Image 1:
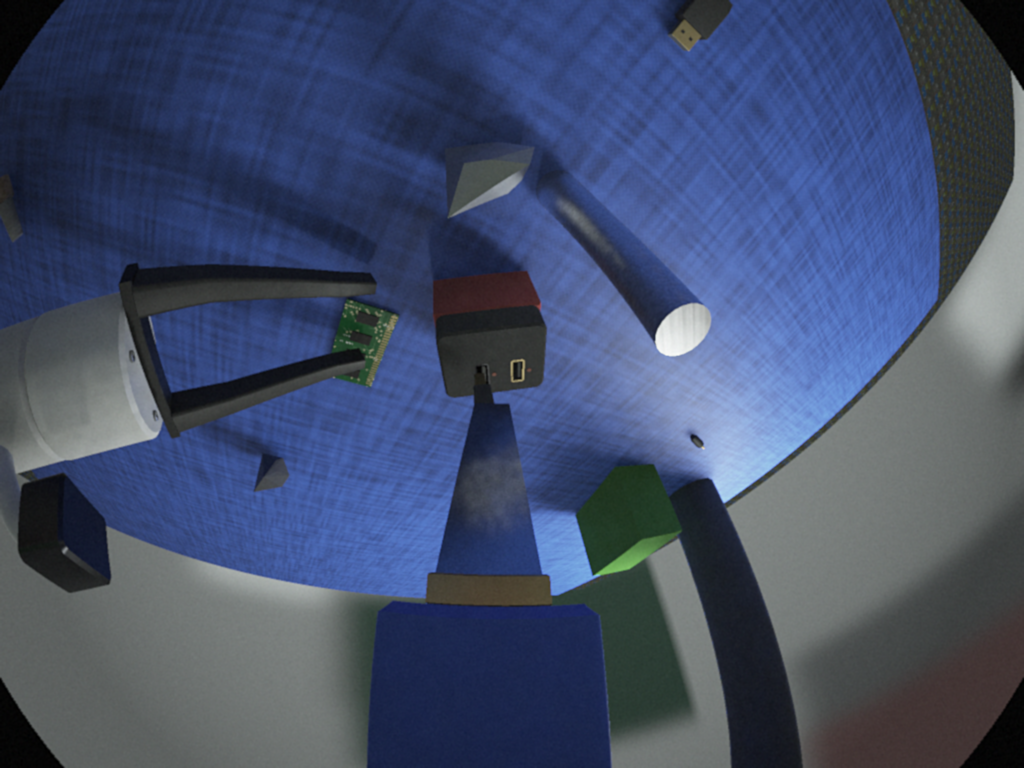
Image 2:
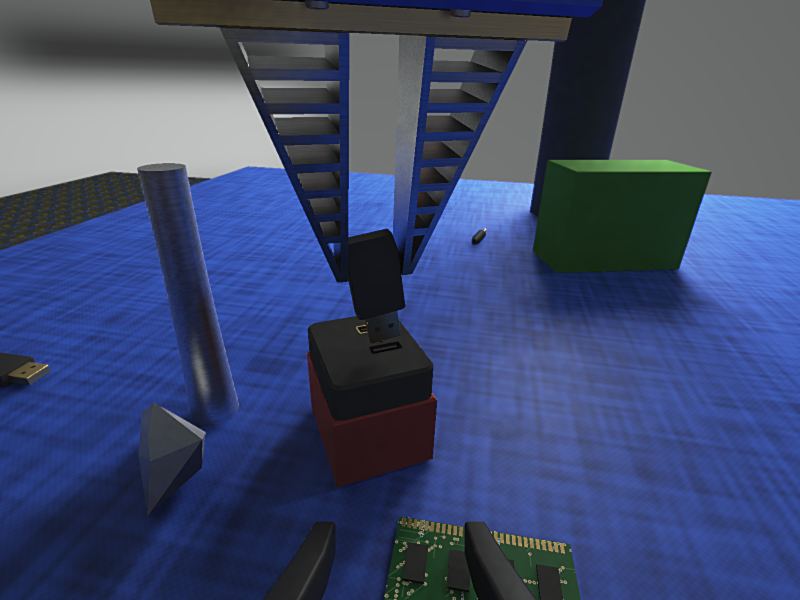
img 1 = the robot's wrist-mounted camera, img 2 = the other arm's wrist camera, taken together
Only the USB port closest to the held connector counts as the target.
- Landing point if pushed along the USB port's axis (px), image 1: (477, 374)
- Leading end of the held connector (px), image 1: (479, 384)
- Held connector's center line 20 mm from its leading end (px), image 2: (377, 291)
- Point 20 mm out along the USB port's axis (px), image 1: (487, 407)

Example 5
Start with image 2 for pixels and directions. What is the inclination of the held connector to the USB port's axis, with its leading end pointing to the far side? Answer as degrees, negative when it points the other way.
2.9

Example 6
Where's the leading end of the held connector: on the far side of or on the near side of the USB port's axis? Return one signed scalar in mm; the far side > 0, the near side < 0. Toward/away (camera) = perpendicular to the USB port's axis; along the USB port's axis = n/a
-2
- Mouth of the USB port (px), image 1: (482, 375)
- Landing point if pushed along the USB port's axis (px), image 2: (384, 351)
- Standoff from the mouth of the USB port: 7 mm

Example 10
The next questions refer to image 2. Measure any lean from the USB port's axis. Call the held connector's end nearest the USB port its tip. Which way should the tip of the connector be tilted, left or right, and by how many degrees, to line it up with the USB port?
Left, 8.2 degrees

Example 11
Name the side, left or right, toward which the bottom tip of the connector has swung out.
right
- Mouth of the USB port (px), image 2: (385, 347)
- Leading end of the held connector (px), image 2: (384, 336)
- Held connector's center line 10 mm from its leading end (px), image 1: (481, 397)

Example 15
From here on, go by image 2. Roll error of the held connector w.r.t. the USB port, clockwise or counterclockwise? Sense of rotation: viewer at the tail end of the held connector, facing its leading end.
Clockwise

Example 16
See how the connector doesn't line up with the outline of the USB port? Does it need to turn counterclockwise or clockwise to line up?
counterclockwise
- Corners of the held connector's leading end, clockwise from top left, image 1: (474, 373), (484, 372), (484, 394), (474, 394)
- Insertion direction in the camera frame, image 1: [-0.17, -0.70, 0.69]
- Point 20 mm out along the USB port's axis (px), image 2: (386, 302)
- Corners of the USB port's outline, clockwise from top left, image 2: (368, 347), (398, 341), (403, 348), (372, 354)
